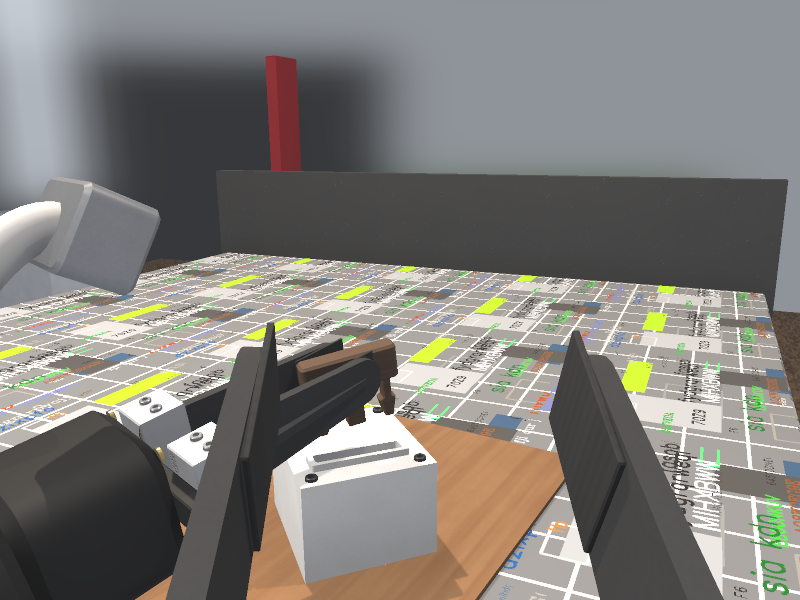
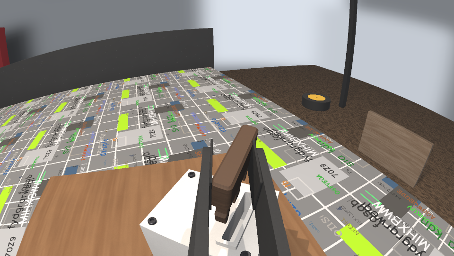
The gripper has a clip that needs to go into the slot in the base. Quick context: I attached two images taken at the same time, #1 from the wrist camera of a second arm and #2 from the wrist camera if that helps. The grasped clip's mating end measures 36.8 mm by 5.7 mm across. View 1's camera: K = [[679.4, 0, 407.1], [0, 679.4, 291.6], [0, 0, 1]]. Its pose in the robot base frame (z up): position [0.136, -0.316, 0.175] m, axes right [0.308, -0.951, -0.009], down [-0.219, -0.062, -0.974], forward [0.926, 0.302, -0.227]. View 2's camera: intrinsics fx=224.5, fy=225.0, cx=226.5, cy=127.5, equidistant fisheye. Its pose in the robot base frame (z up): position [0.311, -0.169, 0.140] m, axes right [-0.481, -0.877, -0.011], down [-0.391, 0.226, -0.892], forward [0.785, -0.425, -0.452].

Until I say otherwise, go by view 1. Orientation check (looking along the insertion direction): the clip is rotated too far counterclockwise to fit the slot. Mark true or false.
True
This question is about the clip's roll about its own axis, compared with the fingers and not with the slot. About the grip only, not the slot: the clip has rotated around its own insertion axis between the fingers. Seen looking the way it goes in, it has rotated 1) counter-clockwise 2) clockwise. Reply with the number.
2
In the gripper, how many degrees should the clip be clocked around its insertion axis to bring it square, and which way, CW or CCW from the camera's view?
23° CCW
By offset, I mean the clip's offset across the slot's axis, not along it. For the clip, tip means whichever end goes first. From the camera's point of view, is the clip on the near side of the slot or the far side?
The far side.
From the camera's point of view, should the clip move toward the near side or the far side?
Toward the near side.
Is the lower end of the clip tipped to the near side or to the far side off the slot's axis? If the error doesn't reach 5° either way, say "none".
far side
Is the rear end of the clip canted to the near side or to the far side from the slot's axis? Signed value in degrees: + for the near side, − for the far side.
10
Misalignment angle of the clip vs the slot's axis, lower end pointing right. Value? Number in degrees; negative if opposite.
6
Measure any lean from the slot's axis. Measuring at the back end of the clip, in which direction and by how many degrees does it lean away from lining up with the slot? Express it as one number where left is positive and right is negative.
+6°
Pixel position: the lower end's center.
[355, 421]
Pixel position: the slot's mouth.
[357, 451]
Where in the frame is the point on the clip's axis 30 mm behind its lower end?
[347, 359]
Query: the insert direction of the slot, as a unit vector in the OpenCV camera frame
[0.01, 0.97, 0.23]
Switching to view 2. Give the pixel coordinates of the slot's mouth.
[239, 214]
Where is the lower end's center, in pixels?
[231, 196]
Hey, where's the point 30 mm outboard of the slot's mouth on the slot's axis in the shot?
[241, 172]
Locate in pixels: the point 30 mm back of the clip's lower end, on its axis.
[237, 156]
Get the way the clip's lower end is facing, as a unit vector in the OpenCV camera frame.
[-0.06, 0.79, 0.60]
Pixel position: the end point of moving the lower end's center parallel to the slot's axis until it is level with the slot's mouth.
[231, 210]
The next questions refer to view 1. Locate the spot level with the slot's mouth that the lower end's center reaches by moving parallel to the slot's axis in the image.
[356, 445]
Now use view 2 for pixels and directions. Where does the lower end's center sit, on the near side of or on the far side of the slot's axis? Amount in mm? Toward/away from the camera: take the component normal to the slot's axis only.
far side, 2.7 mm
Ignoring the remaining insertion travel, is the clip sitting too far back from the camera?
Yes.
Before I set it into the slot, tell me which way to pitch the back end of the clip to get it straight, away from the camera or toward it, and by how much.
Away from the camera by 10°
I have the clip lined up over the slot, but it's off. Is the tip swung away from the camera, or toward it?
Away from the camera.
